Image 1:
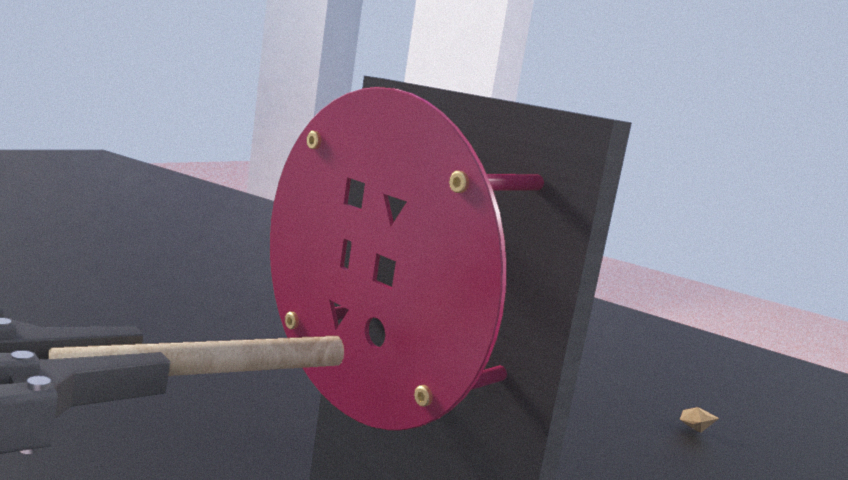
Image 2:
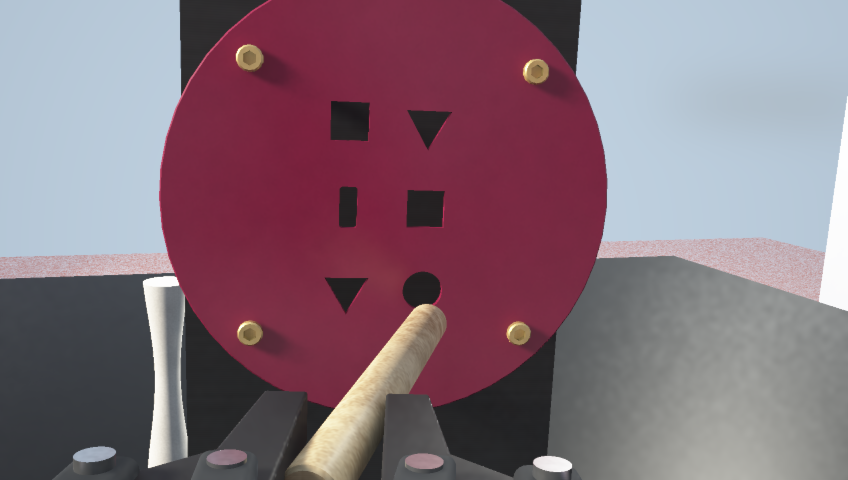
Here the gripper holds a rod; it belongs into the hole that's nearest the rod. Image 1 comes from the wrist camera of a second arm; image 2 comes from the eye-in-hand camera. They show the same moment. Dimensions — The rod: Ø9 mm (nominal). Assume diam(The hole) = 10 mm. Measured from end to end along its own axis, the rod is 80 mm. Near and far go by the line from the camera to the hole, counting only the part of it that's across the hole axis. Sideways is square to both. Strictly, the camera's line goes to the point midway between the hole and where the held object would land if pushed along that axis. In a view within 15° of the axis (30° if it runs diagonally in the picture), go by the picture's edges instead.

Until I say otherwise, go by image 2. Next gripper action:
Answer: Swing the rod's tail end 17° to the right and 8° away from the viewer, pivoting on its tip. Shift the rod 1.9 mm to the right and 3.4 mm toward the viewer. Then guide it straight in.
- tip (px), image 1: (339, 350)
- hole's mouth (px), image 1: (374, 332)
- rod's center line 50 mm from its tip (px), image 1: (170, 359)
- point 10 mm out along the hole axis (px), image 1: (351, 337)
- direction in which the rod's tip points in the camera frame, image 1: [0.88, 0.02, 0.47]
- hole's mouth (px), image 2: (422, 290)
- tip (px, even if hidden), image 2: (428, 321)
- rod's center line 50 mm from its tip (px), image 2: (370, 406)
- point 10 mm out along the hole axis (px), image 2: (427, 301)
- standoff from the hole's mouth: 13.9 mm
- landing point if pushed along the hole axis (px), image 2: (421, 305)
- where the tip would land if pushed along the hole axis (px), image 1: (372, 343)
